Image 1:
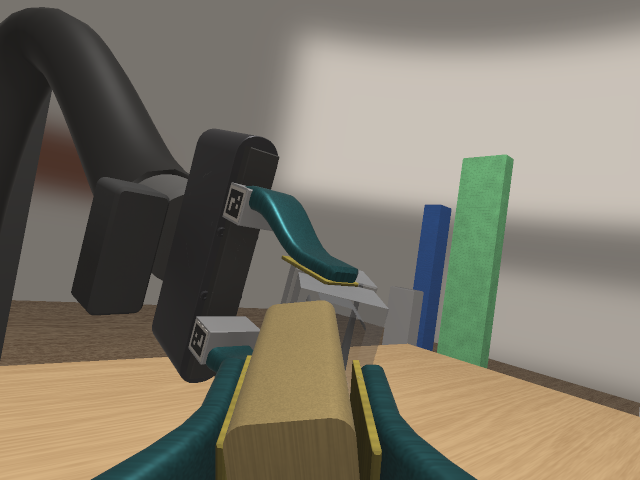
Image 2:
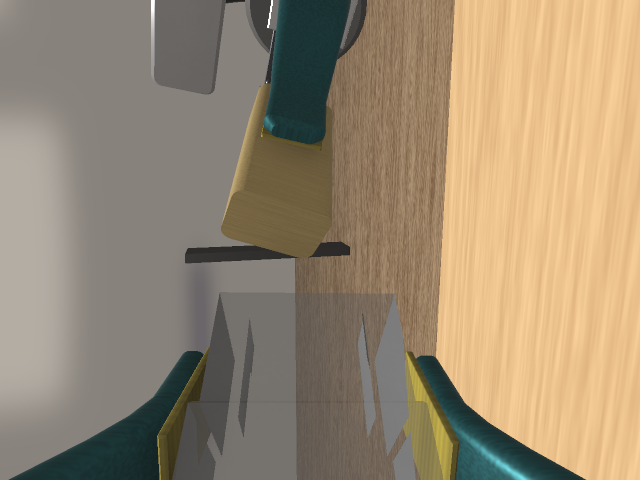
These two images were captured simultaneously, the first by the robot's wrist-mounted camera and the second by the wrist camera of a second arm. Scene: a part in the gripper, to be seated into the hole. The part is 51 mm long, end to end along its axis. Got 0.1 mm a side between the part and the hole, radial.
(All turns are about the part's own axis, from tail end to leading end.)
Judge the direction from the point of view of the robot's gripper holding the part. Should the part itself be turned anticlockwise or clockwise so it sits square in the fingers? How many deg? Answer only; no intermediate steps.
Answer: 8° clockwise
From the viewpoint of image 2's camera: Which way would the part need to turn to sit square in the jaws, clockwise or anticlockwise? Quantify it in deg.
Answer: 8° anticlockwise
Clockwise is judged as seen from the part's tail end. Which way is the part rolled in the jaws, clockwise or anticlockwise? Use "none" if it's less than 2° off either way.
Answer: Anticlockwise
